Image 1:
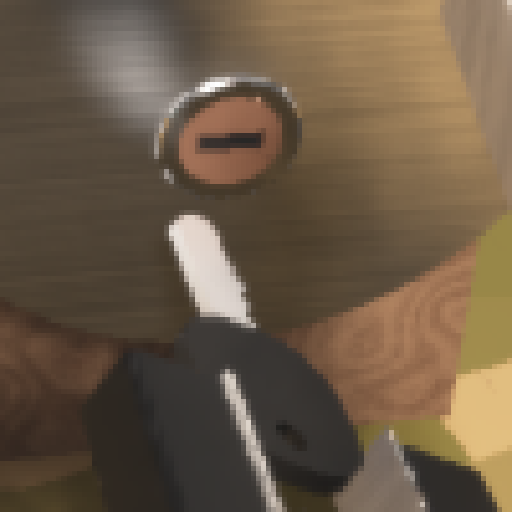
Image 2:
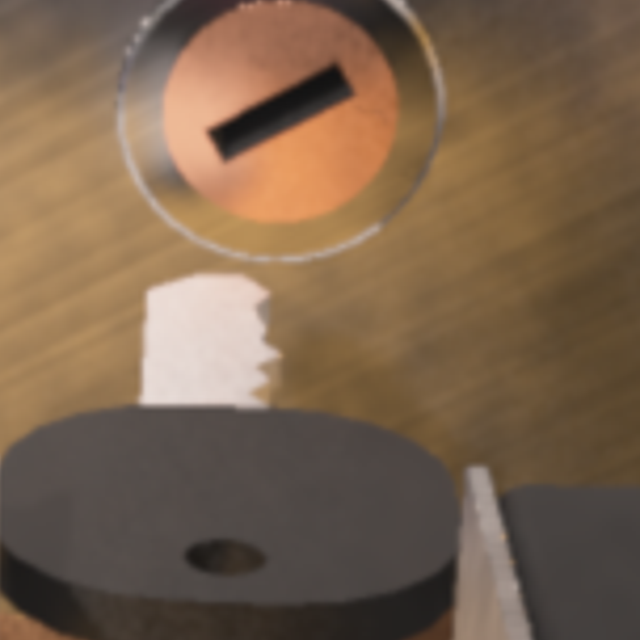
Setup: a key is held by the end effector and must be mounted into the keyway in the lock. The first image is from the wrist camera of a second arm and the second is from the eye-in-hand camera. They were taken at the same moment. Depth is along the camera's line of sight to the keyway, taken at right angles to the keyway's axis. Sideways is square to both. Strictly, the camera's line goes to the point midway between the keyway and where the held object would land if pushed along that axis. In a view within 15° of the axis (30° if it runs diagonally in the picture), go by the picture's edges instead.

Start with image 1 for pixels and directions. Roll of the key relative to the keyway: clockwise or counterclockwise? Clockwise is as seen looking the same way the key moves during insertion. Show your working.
Across its leading end, its midline runs from (190, 227) to (197, 216)
Matched to the keyway, that would run from (193, 227) to (194, 216)
So it's rolled about 30° clockwise
=> clockwise
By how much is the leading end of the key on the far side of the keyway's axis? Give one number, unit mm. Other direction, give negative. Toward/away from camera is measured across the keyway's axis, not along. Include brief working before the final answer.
Image 1: leading end at (193, 222), keyway at (230, 141)
Image 2: leading end at (220, 290), keyway at (280, 112)
Let g be the gap along the axis, d the offset away from image 1's camera, and s the offset to the right in image 1
s ≈ -9.0 mm
In image 1 it looks 7.8 mm out along the axis: 0.66 g + 0.75 d + 0.02 s = 7.8
In image 2 it looks -5.0 mm across the axis (right is positive): 0.68 d + 0.73 s = -5.0
Solving: g = 9.5 mm, d = 2.3 mm
=> +2.3
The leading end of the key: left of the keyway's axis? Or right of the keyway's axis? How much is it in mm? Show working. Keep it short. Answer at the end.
Leading end at (193, 222), keyway at (230, 141)
Gap along the axis ≈ 9.4 mm
Pushed straight in, it lands at (176, 177)
Its miss has a component of 64.2 px left
Scale that way ≈ 7.14 px/mm
Offset = 64.2 / 7.14 = 9.0 mm
=> left, 9.0 mm
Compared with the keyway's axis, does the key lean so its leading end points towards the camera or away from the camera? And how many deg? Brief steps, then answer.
Leading end at (193, 222)
30 mm back along its center line: (258, 380)
If it were straight, that would be at (258, 386)
The difference has a component of 4.8 px towards the camera
At about 5.91 px/mm, that's 4.8 / 5.91 = 0.8 mm
Its tail end leans asin(0.8 / 30) = 2° that way, so its leading end points away from the camera
=> away, 2 deg
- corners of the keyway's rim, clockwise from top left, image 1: (198, 136), (265, 131), (263, 146), (196, 152)
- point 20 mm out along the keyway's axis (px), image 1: (273, 237)
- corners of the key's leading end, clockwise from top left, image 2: (199, 274), (242, 276), (241, 305), (198, 304)
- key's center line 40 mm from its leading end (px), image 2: (224, 580)
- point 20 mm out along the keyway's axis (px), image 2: (293, 223)
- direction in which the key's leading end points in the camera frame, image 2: [0.10, -0.35, 0.93]
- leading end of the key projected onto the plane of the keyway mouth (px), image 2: (217, 236)
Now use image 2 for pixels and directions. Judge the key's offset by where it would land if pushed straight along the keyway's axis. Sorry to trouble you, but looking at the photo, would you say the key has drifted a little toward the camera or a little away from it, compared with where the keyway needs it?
away
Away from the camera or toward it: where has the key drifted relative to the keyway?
Away from it
